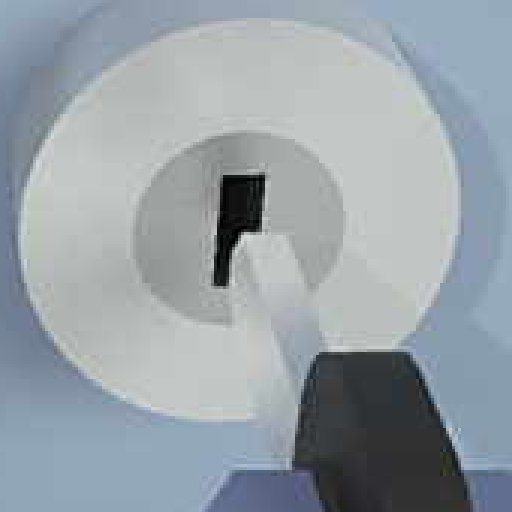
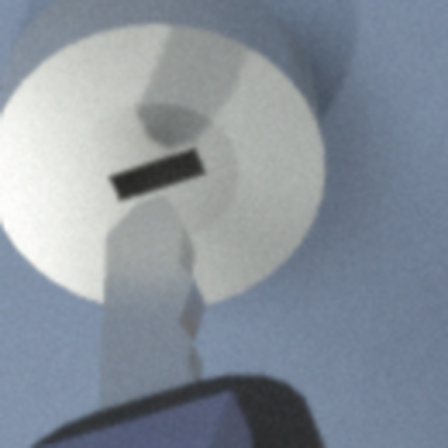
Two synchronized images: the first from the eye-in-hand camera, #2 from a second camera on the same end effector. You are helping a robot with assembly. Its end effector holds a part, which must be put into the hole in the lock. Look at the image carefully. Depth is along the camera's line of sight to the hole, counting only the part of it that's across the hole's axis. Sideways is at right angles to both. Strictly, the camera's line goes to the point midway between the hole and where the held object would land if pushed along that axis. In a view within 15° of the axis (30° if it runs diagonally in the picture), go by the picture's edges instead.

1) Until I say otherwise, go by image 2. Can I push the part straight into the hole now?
Yes. It's lined up and straight, so guide it straight in.
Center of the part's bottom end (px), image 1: [251, 270]
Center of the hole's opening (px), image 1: [238, 231]
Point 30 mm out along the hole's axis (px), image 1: [318, 475]
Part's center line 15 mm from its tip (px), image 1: [290, 388]
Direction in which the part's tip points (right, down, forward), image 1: [0.00, -0.53, 0.85]
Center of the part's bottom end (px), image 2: [157, 211]
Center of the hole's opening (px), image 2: [157, 174]
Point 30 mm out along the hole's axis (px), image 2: [157, 397]
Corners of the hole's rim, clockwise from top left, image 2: [107, 175], [195, 146], [207, 173], [119, 202]
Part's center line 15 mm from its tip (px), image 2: [157, 320]
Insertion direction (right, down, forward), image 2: [0.01, -0.59, 0.81]
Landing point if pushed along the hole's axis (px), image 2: [157, 174]
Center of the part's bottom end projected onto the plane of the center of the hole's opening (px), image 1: [238, 230]
